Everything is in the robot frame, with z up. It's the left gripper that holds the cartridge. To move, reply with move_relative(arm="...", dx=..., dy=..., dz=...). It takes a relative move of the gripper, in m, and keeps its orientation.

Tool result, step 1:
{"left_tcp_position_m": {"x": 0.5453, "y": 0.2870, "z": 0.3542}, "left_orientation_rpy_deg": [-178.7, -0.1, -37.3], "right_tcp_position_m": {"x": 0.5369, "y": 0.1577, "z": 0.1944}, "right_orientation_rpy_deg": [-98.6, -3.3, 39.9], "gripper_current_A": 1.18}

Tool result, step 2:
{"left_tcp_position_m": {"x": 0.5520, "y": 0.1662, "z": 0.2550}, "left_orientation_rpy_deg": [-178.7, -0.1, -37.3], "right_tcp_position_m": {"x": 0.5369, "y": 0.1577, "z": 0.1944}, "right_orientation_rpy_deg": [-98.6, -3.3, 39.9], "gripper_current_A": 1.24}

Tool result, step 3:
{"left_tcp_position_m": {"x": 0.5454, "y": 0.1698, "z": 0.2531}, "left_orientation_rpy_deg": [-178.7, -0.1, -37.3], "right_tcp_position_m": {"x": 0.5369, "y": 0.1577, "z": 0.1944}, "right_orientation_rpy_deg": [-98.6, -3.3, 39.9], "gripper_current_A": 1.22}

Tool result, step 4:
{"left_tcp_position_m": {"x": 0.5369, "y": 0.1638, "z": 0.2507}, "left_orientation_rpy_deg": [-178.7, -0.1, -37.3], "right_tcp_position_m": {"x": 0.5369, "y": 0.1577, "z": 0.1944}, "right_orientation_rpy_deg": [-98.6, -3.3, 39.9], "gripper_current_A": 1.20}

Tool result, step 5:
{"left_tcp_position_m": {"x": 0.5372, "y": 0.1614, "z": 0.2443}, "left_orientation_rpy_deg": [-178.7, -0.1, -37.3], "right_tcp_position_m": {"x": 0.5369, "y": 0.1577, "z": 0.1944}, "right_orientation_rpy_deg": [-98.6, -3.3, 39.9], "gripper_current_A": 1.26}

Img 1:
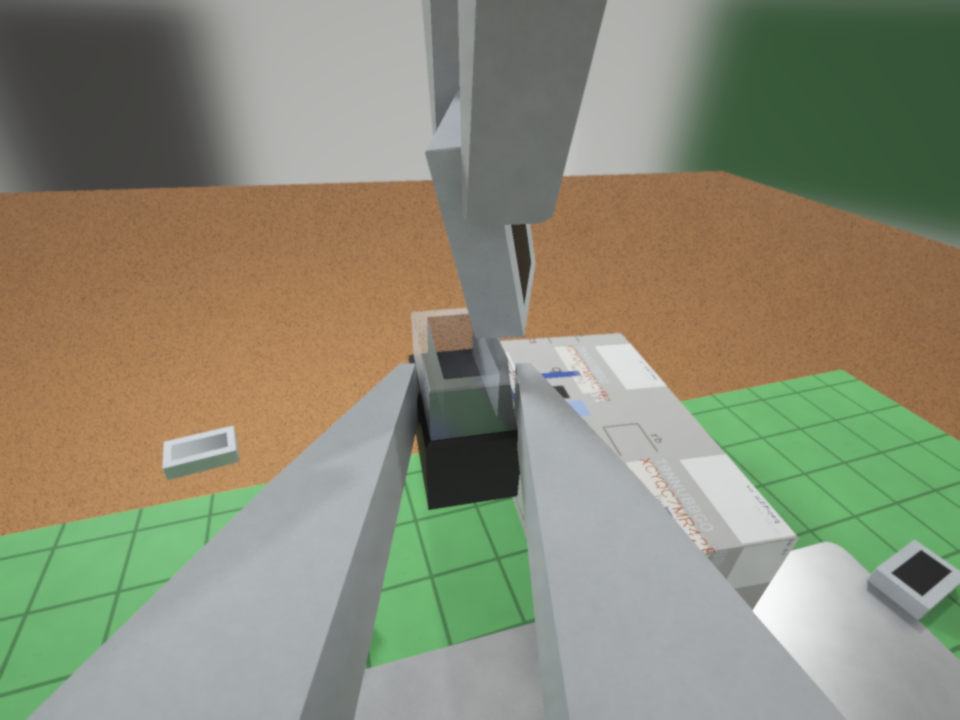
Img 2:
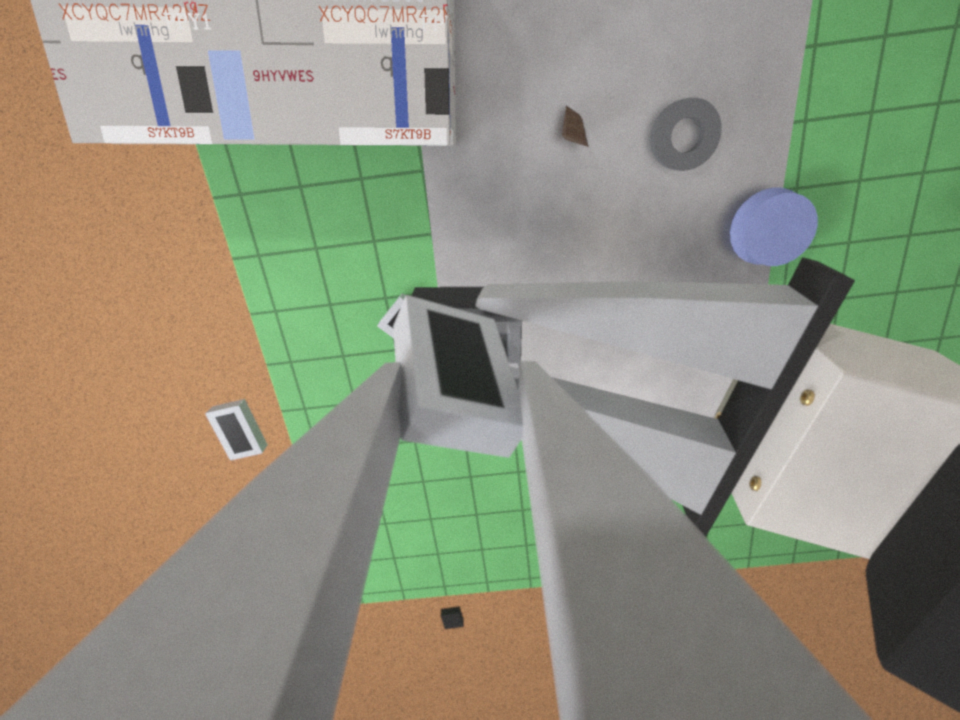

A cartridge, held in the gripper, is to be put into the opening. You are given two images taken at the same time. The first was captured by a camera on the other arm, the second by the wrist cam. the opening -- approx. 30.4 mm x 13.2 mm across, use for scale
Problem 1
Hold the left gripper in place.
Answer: move_relative(arm="left", dx=0.0000, dy=0.0000, dz=0.0000)

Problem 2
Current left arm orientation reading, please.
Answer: [-178.7, -0.1, -37.3]
